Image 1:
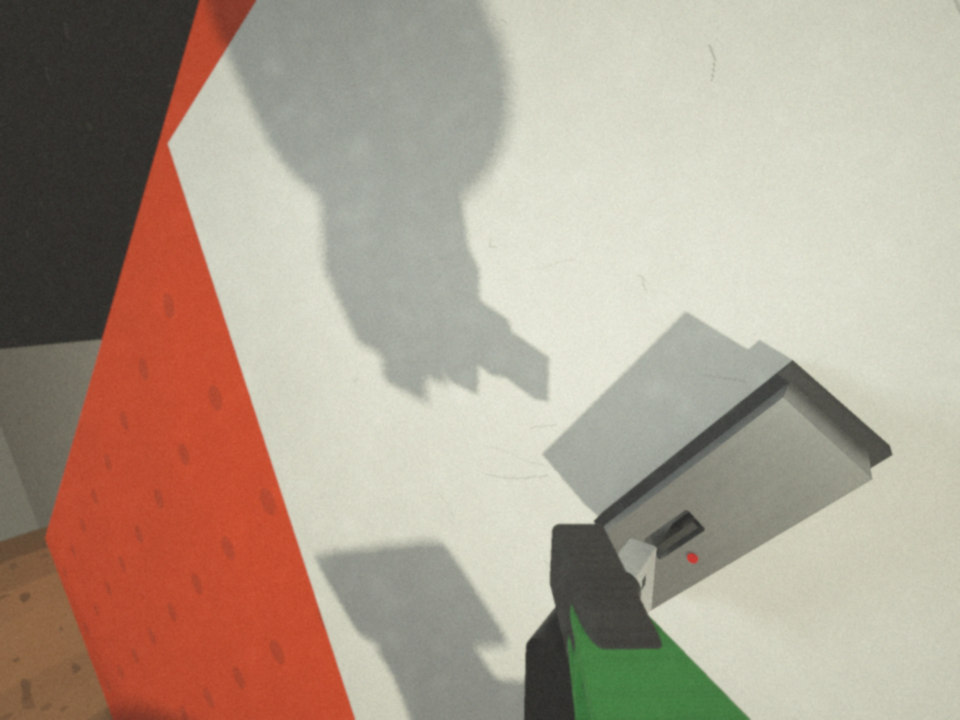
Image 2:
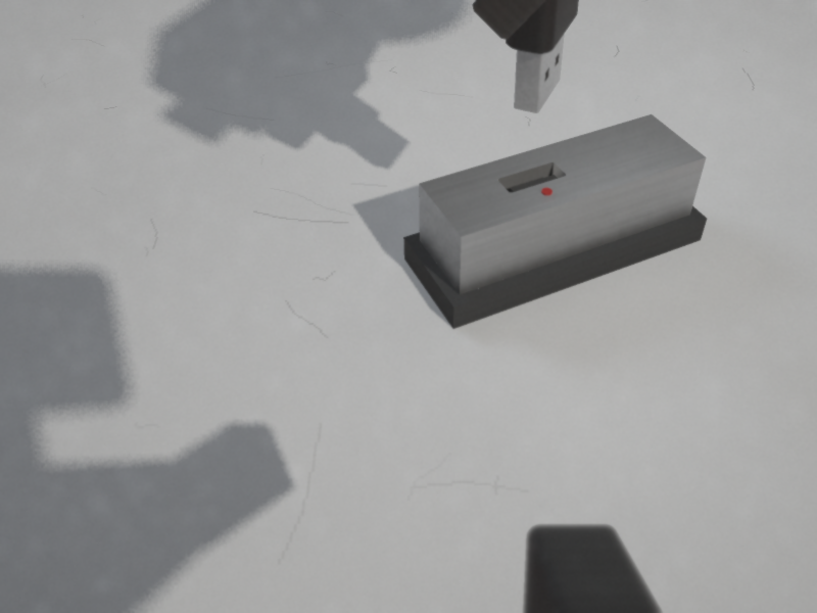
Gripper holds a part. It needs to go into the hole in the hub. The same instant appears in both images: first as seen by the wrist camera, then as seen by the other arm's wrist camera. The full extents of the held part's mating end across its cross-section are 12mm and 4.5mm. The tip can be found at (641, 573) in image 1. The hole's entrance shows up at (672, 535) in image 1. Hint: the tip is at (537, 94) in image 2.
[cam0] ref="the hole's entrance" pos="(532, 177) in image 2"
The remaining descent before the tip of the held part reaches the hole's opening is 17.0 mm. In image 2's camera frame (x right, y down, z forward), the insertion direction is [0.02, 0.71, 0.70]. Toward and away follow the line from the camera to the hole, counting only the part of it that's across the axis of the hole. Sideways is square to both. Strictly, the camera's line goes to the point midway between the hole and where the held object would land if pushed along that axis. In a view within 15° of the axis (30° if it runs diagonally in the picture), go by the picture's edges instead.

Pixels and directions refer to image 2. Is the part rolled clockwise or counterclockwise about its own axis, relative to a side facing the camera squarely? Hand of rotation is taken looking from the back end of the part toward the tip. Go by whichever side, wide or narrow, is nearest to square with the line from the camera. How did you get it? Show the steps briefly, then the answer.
Across its tip, its midline runs from (525, 92) to (549, 96)
Square to the camera, that would run from (524, 93) to (550, 94)
So it's rolled about 17° clockwise
Final answer: clockwise

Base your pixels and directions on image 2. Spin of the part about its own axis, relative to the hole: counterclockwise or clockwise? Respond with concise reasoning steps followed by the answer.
Across its tip, its midline runs from (525, 92) to (549, 96)
Matched to the hole, that would run from (530, 88) to (544, 100)
So it's rolled about 40° counterclockwise
Final answer: counterclockwise

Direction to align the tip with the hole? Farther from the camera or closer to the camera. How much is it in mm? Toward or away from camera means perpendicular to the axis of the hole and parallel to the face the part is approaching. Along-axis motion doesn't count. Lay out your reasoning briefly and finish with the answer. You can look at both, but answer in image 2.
Image 2: tip at (537, 94), hole at (532, 177)
Image 1: tip at (641, 573), hole at (672, 535)
Let g be the gap along the axis, d the offset away from image 2's camera, and s the offset to the right in image 2
s ≈ -0.6 mm
In image 2 it looks 14.3 mm out along the axis: 0.81 g + 0.59 d = 14.3
In image 1 it looks 8.4 mm out along the axis: 0.51 g - 0.68 d - 0.52 s = 8.4
Solving: g = 17.0 mm, d = 0.9 mm
Final answer: 0.9 mm closer
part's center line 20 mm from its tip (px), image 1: (590, 646)
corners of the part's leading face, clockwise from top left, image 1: (630, 537), (657, 546), (651, 609), (625, 598)
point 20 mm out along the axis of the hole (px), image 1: (639, 588)
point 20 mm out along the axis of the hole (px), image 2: (541, 82)
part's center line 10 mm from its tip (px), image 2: (541, 41)
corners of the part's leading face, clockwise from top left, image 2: (536, 75), (560, 80), (538, 114), (513, 109)
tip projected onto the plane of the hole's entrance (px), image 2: (529, 174)
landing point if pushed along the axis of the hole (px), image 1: (668, 530)
